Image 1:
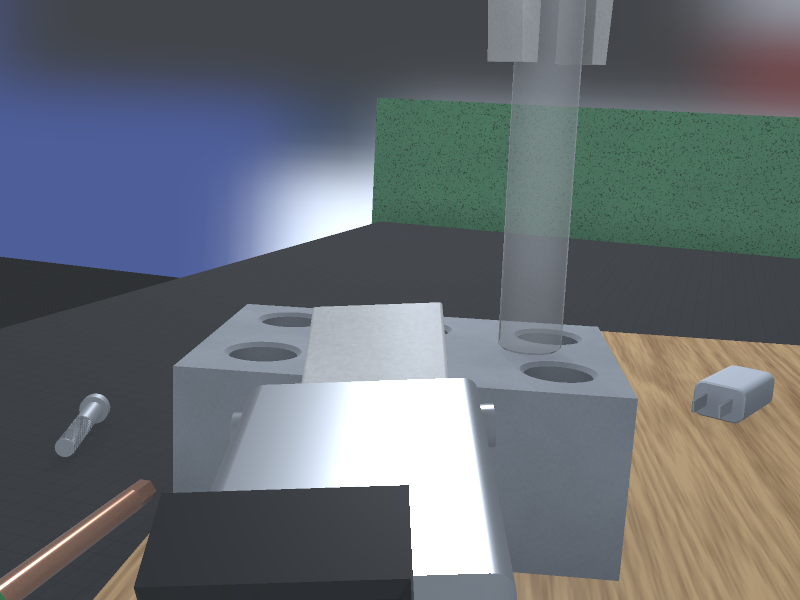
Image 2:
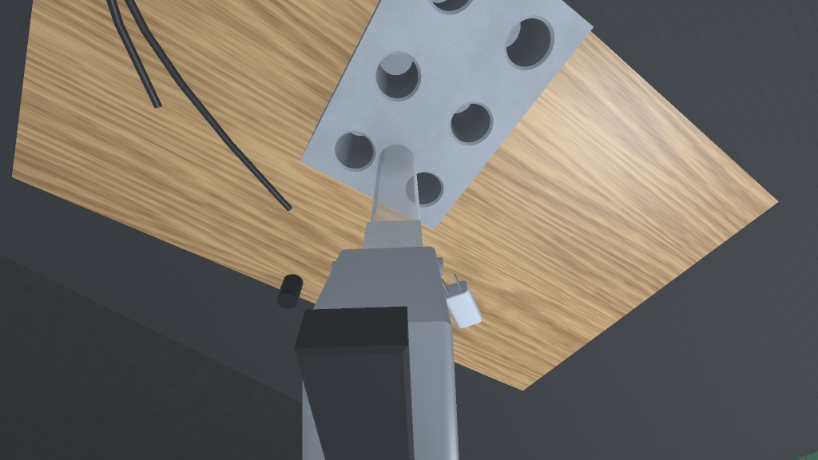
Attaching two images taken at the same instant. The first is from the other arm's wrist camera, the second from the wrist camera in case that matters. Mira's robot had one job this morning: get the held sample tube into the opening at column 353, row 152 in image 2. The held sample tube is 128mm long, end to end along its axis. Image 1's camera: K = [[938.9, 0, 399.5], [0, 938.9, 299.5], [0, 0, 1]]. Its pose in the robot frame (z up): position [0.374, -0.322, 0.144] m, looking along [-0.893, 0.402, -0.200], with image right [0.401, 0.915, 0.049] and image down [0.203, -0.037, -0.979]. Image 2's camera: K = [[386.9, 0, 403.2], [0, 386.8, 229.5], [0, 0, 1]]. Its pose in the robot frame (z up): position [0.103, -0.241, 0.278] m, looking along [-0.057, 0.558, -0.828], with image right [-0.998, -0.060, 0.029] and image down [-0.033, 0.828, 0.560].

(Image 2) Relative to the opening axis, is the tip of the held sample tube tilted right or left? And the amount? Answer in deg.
right, 1.5°

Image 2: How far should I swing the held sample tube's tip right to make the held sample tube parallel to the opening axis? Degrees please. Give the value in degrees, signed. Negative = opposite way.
-1.5

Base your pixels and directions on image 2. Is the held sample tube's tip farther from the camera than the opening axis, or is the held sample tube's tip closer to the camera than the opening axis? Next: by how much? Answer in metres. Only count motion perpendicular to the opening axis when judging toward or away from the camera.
farther, 0.0029 m

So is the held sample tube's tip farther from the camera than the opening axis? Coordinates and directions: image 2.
yes

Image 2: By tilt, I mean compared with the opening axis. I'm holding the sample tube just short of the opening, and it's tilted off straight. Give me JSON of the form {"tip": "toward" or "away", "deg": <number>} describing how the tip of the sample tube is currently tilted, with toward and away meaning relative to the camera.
{"tip": "away", "deg": 1.8}

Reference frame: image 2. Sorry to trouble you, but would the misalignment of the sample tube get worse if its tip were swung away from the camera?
Yes

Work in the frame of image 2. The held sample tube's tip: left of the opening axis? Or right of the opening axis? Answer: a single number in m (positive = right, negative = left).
0.0260

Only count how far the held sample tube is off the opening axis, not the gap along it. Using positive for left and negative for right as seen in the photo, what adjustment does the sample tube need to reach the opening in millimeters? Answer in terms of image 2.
+26.0 mm
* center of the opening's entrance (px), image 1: (558, 371)
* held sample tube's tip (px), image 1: (529, 346)
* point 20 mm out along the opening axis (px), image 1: (563, 312)
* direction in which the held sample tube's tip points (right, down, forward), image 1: [-0.03, 0.97, 0.24]
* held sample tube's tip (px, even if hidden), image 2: (396, 161)
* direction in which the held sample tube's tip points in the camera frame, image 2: [-0.01, -0.53, 0.85]
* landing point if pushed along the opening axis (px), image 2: (396, 160)
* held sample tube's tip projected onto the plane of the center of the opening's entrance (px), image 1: (529, 351)
